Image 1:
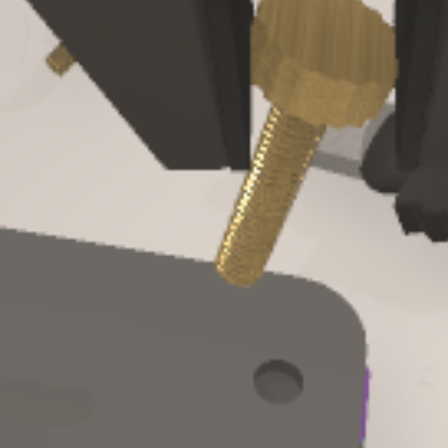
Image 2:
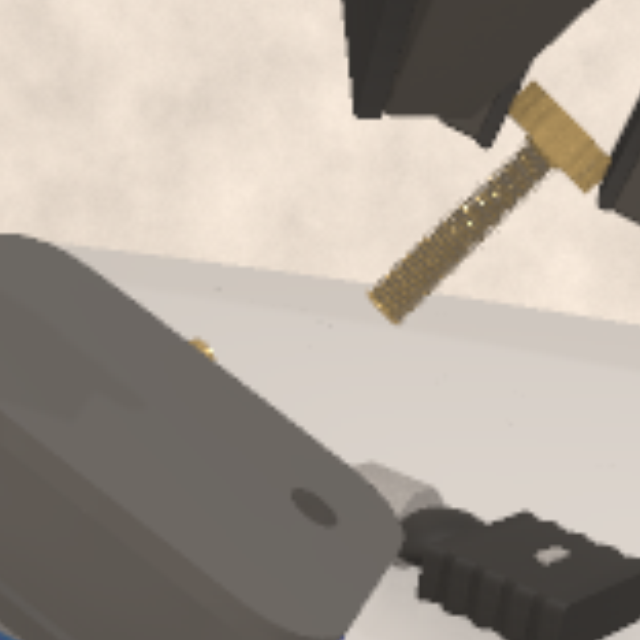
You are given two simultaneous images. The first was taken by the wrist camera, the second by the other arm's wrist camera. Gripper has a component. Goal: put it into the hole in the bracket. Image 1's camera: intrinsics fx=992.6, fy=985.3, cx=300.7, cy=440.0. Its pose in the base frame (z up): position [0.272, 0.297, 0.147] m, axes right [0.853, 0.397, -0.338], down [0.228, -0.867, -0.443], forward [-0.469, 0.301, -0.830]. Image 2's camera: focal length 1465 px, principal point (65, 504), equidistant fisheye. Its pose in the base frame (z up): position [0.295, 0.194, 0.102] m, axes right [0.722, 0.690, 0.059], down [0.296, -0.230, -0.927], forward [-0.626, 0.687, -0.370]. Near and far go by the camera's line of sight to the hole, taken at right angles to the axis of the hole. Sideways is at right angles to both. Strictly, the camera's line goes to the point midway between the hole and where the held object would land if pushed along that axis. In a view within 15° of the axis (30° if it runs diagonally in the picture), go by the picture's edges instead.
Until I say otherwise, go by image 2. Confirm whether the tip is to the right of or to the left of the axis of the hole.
Left
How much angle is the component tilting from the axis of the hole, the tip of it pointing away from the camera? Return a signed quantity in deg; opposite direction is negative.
-9
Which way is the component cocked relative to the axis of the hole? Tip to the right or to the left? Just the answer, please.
Left
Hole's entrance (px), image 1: (278, 381)
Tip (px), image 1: (238, 268)
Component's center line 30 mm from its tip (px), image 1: (322, 58)
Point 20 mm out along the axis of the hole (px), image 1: (297, 306)
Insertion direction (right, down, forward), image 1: [-0.14, 0.42, 0.90]
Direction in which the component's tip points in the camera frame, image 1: [-0.31, 0.52, 0.79]
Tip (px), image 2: (382, 309)
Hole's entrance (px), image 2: (314, 507)
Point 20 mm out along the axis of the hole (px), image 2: (402, 391)
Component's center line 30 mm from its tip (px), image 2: (556, 139)
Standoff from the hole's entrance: 2.72 cm
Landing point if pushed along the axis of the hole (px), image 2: (264, 471)
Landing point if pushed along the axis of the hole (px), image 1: (222, 377)
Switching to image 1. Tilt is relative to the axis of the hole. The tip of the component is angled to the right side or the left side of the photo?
It is angled to the left side.
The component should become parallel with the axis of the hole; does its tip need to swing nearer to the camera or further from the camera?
Further
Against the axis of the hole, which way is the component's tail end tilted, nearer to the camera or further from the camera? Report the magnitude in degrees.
Further, 9 degrees
